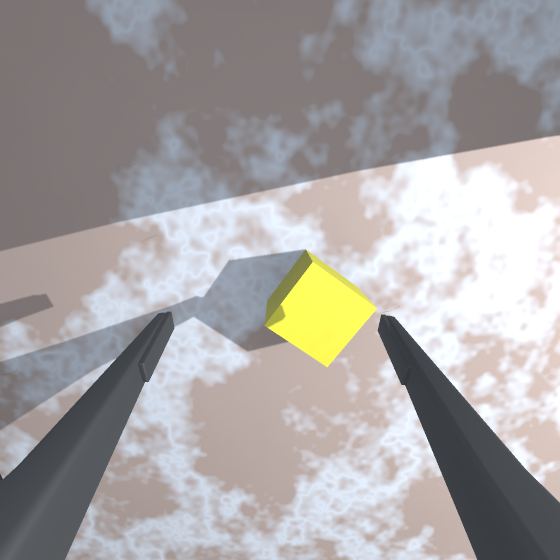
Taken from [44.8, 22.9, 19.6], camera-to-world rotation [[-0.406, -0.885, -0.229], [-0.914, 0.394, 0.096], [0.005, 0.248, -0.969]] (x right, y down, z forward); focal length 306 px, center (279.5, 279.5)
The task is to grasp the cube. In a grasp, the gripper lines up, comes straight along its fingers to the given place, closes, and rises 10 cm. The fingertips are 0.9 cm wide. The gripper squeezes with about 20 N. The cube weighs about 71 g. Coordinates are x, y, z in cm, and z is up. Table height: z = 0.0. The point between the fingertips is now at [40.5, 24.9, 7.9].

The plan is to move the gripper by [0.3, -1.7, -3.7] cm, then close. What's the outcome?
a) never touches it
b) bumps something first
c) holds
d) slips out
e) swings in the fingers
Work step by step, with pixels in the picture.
Open fingertips: [223, 275] and [384, 278]
Their height above the table: 4.2 cm
Way in: clear.
The fingers overlap it by 0.2 cm from their tips.
They meet a corner or a slope.
That's too steep for friction to hold.
Answer: d

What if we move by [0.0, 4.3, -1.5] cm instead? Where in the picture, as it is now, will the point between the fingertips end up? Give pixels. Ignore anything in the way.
[192, 344]

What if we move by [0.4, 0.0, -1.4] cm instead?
[273, 302]
